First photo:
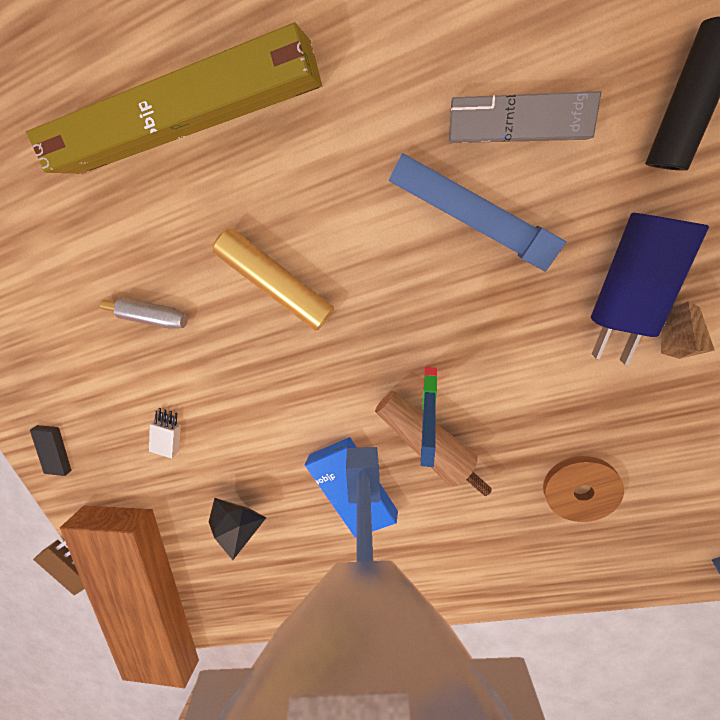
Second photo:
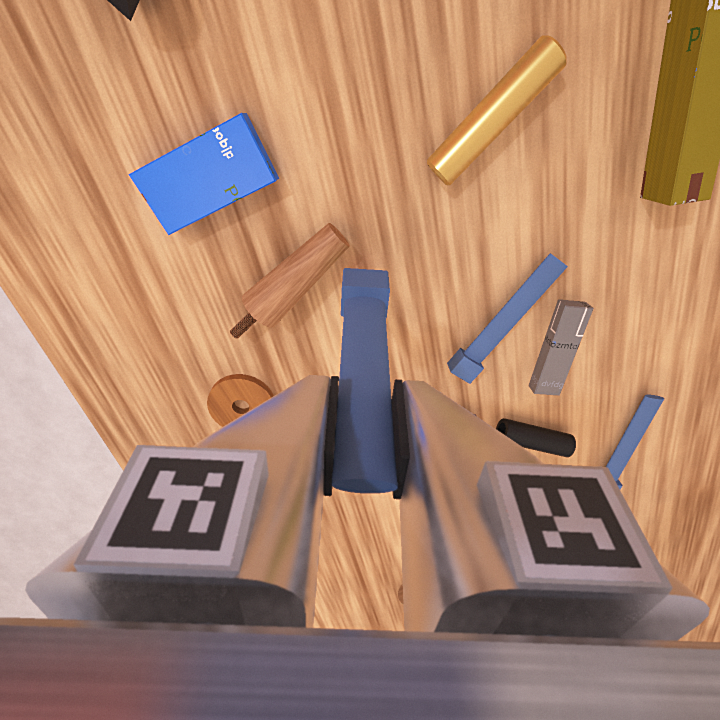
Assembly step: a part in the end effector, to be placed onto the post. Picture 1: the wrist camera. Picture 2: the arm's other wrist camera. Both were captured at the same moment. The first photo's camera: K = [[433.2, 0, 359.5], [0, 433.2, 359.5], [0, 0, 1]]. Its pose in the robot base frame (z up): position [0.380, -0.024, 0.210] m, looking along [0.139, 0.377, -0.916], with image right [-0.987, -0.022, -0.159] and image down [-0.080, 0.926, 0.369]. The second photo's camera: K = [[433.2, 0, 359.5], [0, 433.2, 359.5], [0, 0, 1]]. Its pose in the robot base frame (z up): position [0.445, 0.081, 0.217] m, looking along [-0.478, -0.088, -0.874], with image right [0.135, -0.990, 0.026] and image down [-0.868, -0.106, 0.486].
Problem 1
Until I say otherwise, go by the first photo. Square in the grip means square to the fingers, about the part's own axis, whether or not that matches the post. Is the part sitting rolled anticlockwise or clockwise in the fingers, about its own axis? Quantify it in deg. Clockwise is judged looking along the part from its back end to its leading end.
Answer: 0 degrees

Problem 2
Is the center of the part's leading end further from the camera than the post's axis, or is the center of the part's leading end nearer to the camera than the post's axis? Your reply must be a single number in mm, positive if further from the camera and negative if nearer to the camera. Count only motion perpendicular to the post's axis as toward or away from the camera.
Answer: 4

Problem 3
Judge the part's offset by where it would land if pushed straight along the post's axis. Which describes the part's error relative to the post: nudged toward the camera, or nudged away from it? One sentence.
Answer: It's nudged away from the camera.

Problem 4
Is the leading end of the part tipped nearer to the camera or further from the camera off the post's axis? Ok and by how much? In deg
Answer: 0 degrees

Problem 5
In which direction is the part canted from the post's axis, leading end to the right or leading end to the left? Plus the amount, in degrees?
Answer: left, 10 degrees

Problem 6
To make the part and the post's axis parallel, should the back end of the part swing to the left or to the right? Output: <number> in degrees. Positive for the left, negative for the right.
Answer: 10

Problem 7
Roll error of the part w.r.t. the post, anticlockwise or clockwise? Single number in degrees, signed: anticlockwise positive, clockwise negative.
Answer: 4

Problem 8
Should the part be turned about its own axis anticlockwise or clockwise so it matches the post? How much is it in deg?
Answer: clockwise, 4 degrees

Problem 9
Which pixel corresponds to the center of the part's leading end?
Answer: (362, 463)

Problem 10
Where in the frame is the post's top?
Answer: (427, 457)

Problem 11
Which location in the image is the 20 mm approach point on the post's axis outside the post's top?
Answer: (426, 492)

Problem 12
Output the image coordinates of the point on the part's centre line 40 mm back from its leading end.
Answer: (364, 551)

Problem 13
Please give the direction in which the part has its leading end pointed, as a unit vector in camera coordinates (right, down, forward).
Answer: [-0.01, -0.39, 0.92]

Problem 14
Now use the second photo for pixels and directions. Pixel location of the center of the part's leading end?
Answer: (364, 283)

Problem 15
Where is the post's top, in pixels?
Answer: (361, 339)

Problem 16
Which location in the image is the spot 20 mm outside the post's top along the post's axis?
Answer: (363, 366)

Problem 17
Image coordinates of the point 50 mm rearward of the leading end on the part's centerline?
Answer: (364, 384)

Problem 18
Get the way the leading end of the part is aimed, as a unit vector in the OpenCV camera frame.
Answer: [0.01, -0.62, 0.78]

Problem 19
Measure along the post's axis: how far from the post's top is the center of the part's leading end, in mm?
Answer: 5 mm

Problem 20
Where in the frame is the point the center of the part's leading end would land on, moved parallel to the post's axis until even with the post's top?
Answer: (364, 278)

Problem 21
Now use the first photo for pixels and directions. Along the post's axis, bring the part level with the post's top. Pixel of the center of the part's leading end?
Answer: (365, 455)
